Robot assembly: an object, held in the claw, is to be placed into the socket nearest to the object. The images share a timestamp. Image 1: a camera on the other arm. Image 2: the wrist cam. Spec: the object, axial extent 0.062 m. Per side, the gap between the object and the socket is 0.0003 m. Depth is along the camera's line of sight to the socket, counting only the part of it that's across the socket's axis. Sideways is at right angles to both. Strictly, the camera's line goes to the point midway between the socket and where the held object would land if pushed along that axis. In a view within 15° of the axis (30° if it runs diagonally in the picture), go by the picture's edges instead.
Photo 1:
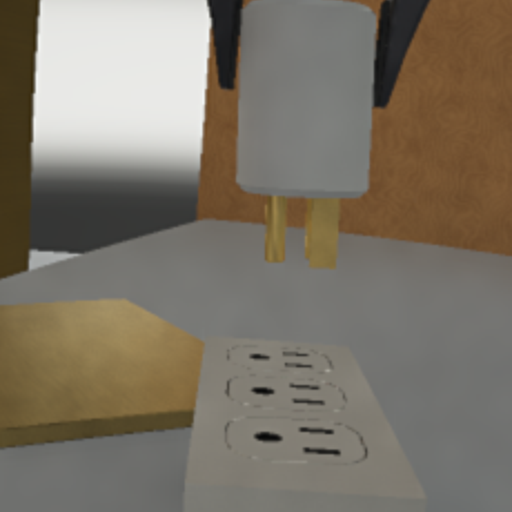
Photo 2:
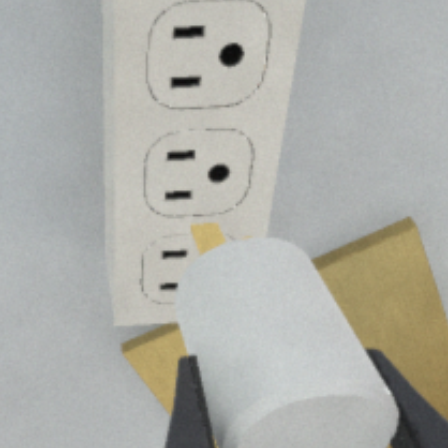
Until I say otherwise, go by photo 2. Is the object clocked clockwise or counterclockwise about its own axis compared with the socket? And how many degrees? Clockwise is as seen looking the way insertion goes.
0°

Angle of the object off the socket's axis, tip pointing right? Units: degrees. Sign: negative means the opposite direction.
-3

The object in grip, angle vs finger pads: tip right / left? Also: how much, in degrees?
Left, 4°
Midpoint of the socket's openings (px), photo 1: x=286, y=392
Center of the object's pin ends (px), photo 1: x=298, y=262
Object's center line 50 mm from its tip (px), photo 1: x=307, y=56
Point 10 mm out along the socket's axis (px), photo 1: x=290, y=354
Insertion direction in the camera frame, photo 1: [-0.07, 0.92, 0.38]
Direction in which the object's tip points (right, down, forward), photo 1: [-0.03, 0.92, 0.40]
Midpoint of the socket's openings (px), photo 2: x=197, y=174
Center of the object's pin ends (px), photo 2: x=222, y=245
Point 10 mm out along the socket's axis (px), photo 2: x=204, y=194
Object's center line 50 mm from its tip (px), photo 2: x=289, y=395
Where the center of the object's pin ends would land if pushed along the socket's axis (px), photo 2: x=197, y=175
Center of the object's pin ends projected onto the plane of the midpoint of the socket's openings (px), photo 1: x=286, y=392

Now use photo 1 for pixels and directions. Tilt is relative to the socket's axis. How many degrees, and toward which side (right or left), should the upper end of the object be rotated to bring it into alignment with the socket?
2° to the right
